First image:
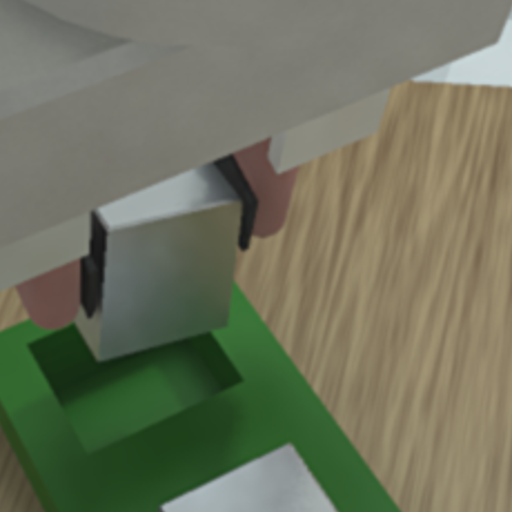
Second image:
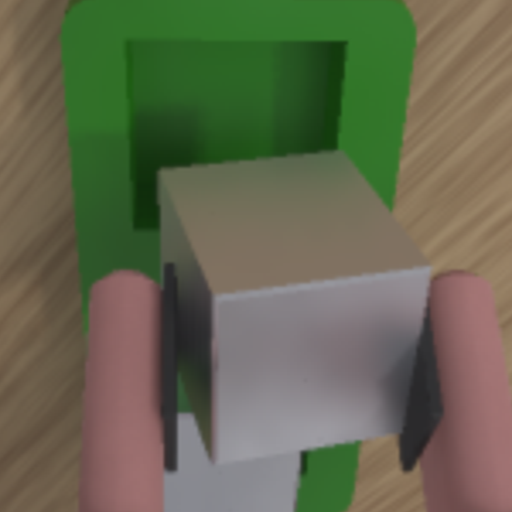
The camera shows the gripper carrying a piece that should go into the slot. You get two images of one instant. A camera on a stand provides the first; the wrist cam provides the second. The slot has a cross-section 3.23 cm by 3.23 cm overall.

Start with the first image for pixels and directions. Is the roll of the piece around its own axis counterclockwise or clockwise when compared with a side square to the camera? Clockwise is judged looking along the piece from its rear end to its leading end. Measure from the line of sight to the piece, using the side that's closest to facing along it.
Counterclockwise
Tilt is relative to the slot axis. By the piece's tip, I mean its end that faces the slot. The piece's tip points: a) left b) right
a
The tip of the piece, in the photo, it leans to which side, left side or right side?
left
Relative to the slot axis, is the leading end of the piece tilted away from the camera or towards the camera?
Towards
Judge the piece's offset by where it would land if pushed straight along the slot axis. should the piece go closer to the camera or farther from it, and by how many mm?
farther from the camera, 4.5 mm
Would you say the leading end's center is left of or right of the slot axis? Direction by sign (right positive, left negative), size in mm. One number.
+2.7
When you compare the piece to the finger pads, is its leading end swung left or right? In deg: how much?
13° left
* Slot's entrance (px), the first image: (133, 362)
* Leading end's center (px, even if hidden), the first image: (136, 302)
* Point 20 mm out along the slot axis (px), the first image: (118, 290)
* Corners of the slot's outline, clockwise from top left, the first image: (26, 344), (175, 279), (244, 380), (88, 454)
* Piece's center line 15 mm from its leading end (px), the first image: (141, 239)
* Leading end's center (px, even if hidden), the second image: (248, 239)
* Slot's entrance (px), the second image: (233, 141)
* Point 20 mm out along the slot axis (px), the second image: (238, 207)
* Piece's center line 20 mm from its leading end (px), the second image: (291, 322)
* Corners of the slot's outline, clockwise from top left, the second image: (124, 39), (347, 40), (329, 230), (132, 230)
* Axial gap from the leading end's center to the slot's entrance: 20.2 mm
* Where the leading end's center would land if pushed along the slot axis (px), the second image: (242, 170)
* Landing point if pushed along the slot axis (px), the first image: (151, 375)
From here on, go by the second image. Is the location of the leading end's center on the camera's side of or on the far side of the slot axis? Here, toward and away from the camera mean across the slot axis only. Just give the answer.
Far side
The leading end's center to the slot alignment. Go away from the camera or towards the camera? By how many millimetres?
5.2 mm towards
